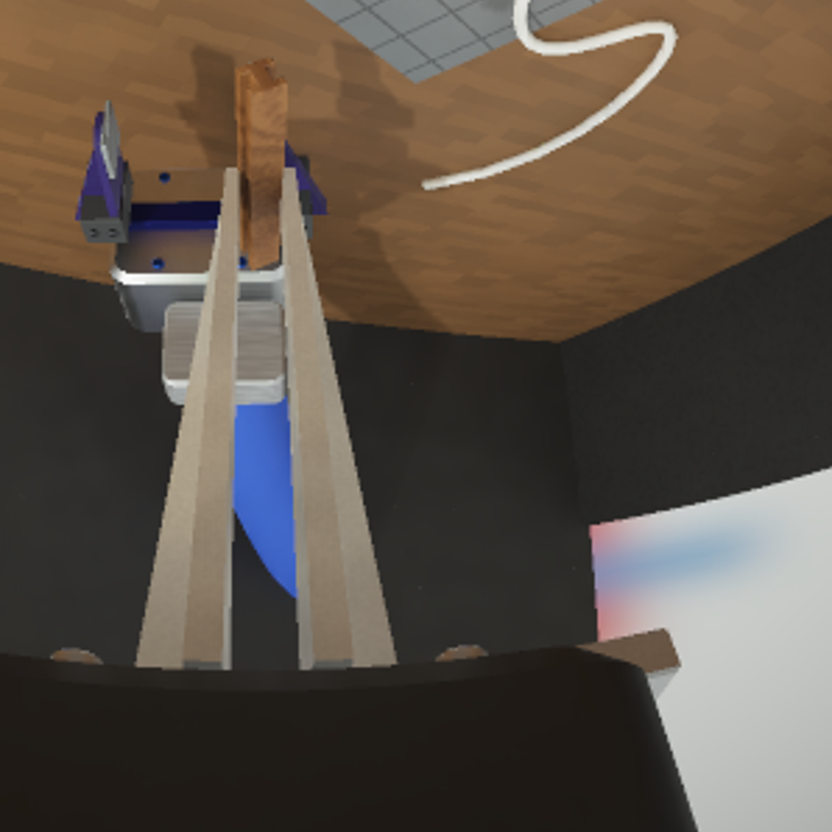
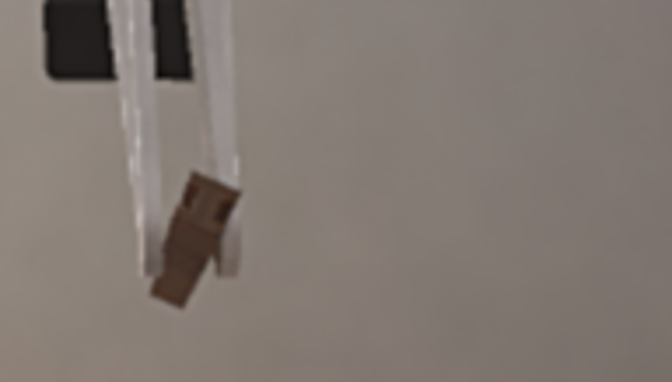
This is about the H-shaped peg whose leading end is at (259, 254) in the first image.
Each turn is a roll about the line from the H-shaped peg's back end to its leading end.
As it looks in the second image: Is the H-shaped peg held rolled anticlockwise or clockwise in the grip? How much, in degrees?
24° clockwise
